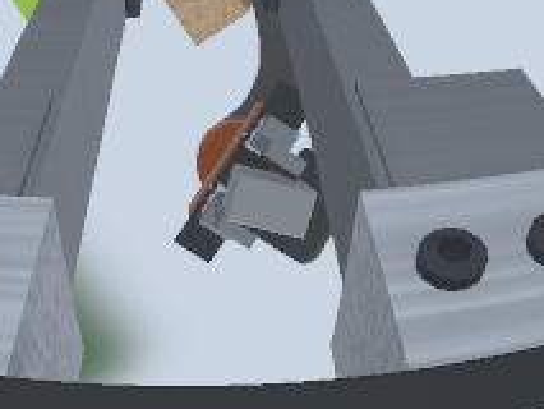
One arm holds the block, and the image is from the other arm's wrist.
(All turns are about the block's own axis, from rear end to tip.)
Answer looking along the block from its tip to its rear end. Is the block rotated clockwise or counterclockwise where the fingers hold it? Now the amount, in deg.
Counterclockwise, 17.7°

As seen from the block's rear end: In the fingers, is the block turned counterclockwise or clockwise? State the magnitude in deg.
Clockwise, 17.7°

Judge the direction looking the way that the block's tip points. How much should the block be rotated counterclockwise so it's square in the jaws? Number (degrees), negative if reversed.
+17.7

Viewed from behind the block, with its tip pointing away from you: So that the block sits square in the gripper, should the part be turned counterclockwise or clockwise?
Counterclockwise
